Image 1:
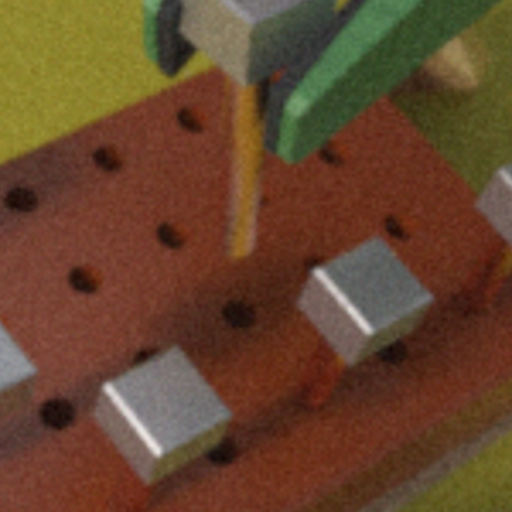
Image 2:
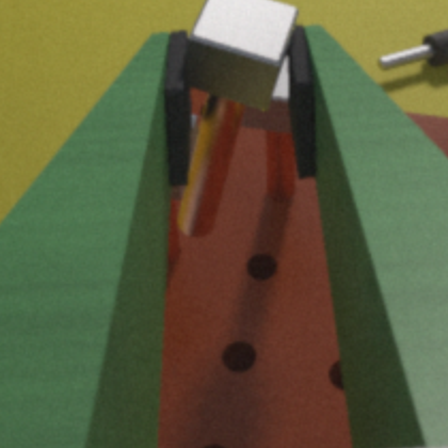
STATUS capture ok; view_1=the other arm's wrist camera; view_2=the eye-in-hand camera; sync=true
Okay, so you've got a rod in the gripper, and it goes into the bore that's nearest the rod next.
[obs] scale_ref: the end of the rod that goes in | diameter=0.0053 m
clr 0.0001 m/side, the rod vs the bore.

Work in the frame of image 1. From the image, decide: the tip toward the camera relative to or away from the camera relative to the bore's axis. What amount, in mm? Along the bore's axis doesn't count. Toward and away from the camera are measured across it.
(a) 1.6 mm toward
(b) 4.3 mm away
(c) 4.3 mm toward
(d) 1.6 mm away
a

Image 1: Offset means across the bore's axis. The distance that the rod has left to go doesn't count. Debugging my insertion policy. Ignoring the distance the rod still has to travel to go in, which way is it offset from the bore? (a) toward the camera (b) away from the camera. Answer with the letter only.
a

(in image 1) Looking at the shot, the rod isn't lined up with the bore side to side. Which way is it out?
Right

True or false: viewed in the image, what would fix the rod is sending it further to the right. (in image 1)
False
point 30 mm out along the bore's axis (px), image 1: (194, 240)
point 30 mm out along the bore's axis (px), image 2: (233, 237)
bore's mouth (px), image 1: (151, 362)
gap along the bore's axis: 34.1 mm
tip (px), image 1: (234, 242)

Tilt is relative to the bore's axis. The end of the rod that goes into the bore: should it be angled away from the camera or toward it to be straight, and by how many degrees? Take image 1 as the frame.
Away from the camera, 4°
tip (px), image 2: (196, 222)
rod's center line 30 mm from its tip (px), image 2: (233, 70)
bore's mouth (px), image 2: (239, 356)

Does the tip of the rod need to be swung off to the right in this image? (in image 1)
No.

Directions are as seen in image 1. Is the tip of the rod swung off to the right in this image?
Yes.
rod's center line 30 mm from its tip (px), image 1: (253, 41)
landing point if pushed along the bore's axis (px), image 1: (178, 382)
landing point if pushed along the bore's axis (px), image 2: (207, 360)

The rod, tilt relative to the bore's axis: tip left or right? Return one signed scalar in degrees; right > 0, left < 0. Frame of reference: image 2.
-12

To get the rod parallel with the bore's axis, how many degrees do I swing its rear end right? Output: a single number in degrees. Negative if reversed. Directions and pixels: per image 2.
-12
